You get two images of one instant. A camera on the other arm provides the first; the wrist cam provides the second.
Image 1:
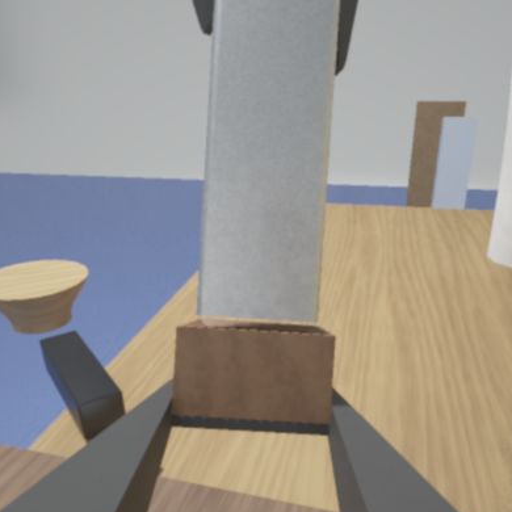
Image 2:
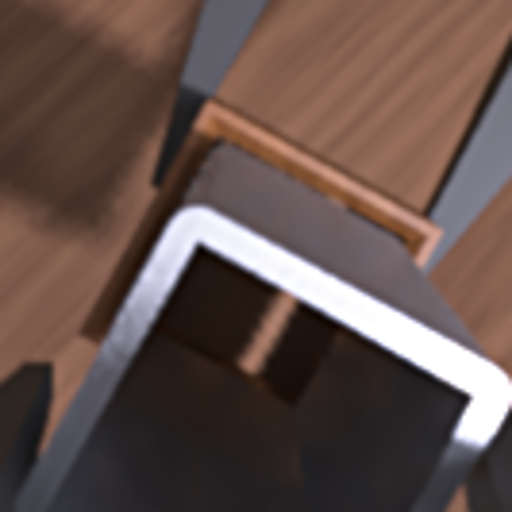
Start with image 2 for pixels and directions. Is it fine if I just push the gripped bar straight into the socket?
Yes. It's lined up and straight, so slide it straight in.

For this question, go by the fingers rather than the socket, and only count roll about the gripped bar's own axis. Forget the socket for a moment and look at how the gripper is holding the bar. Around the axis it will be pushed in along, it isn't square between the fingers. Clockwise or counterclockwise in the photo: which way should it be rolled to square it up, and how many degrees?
counterclockwise, 27 degrees

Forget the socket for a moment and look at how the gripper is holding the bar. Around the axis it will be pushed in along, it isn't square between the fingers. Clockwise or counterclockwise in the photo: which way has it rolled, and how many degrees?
clockwise, 27 degrees

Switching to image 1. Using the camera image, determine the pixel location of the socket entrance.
(256, 325)

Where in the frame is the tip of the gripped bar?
(257, 316)

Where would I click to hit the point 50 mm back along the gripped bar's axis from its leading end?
(269, 129)

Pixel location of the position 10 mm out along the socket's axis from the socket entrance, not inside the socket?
(259, 288)

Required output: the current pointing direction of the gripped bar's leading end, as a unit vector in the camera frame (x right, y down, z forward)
[-0.06, 1.00, 0.04]

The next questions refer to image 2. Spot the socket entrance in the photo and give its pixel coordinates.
(260, 283)

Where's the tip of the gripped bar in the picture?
(260, 285)

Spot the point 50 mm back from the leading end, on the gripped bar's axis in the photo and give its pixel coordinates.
(260, 358)

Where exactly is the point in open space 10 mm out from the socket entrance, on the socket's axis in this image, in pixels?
(260, 294)

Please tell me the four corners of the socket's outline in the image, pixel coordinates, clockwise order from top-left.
(218, 134), (409, 241), (302, 430), (111, 325)

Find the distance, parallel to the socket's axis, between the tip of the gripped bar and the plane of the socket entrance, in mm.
2.5 mm

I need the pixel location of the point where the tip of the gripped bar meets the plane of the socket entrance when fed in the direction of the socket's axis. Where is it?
(260, 283)

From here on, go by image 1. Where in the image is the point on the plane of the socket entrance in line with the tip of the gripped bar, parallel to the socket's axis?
(256, 325)

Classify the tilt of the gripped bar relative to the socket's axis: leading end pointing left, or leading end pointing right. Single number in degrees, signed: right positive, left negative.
0

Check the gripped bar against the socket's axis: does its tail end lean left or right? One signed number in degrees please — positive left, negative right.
0
